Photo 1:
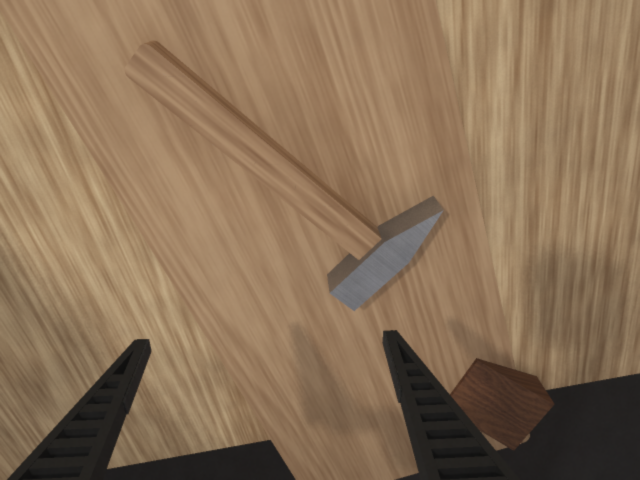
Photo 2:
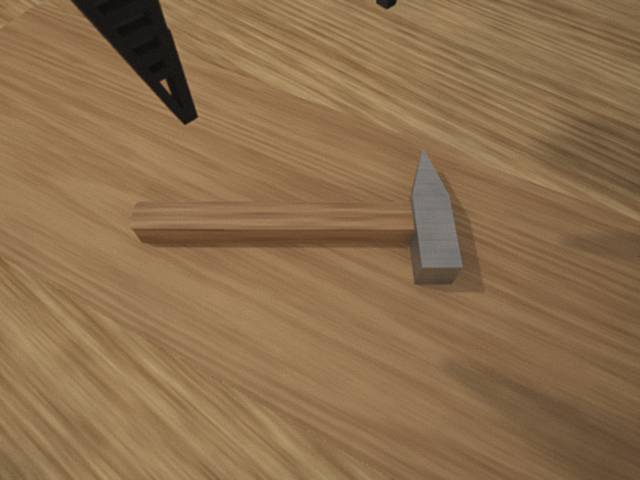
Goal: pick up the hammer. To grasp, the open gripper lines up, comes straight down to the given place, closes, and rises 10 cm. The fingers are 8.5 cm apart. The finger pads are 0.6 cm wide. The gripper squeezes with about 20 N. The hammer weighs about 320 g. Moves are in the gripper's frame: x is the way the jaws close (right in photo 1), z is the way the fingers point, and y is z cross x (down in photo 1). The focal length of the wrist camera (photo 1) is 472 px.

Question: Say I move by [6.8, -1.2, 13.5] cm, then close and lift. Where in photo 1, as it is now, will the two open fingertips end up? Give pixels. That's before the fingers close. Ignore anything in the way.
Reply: [316, 177] and [453, 175]

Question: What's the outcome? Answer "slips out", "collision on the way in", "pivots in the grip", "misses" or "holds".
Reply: collision on the way in
